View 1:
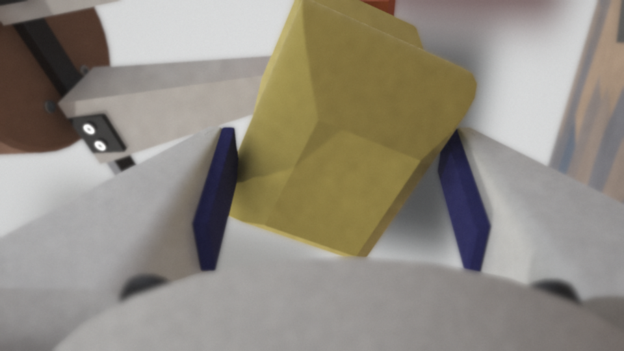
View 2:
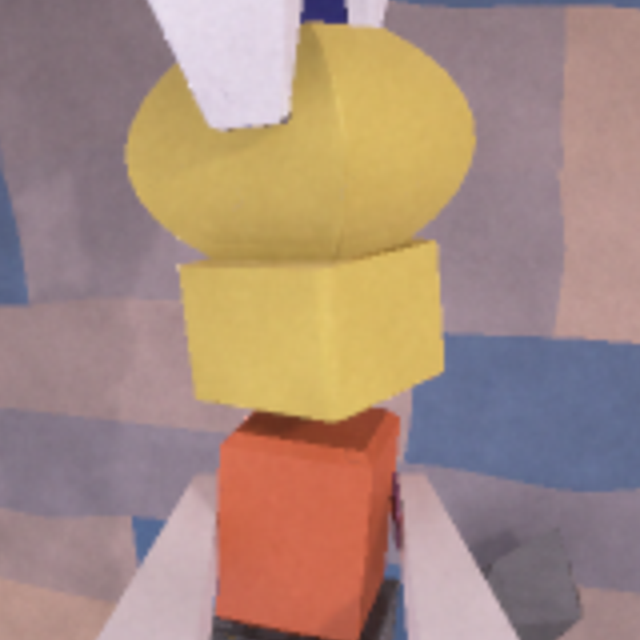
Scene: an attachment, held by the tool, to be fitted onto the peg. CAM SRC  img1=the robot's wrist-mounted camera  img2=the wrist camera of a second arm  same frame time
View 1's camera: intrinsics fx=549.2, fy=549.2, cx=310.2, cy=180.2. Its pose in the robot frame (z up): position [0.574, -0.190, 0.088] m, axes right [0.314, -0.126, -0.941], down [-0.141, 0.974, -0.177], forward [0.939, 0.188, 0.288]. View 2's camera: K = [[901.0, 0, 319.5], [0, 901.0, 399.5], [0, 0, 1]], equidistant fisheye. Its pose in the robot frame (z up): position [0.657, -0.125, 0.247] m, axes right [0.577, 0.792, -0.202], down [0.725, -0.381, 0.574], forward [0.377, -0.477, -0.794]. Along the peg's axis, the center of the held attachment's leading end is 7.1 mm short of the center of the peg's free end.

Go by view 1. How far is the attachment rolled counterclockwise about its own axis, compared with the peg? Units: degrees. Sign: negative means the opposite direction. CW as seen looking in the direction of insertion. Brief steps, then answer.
Across its leading end, its midline runs from (280, 33) to (390, 80)
Matched to the peg, that would run from (276, 57) to (398, 57)
So it's rolled about 24° clockwise
=> -24

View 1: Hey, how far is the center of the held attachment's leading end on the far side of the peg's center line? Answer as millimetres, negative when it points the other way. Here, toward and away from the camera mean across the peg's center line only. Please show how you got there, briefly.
View 1: leading end at (336, 57), peg at (344, 39)
View 2: leading end at (321, 384), peg at (315, 420)
Let g be the gap along the axis, d the offset away from view 1's camera, and s the offset to the right in view 1
s ≈ -2.0 mm
In view 1 it looks 4.4 mm out along the axis: 0.51 g + 0.86 d + 0.01 s = 4.4
In view 2 it looks 6.0 mm out along the axis: 0.94 g - 0.08 d + 0.34 s = 6.0
Solving: g = 7.2 mm, d = 0.9 mm
=> 0.9

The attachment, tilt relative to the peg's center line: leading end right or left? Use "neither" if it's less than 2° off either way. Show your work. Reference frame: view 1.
Leading end at (336, 57)
50 mm back along its center line: (338, 171)
If it were straight, that would be at (335, 203)
The difference has a component of 2.9 px right
At about 5.42 px/mm, that's 2.9 / 5.42 = 0.5 mm
Its tail end leans asin(0.5 / 50) = 1° that way, so its leading end points left
=> neither

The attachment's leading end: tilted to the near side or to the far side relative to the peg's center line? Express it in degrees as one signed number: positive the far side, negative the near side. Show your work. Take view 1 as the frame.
If it were straight, the attachment would be seen about 33° from end-on
It's seen about 24° from end-on
Its tail end leans 33 - 24 = 9° to the near side, so its leading end points to the far side
=> 9

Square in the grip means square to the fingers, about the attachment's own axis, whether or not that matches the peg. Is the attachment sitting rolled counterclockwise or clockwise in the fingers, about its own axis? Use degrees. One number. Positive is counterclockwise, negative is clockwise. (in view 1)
-24
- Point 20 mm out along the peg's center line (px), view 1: (344, 84)
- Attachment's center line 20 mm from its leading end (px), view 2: (309, 264)
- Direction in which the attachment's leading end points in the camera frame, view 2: [0.09, 0.96, 0.28]
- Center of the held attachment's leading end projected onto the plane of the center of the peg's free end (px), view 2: (318, 424)
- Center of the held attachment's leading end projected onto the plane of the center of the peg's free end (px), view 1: (336, 42)
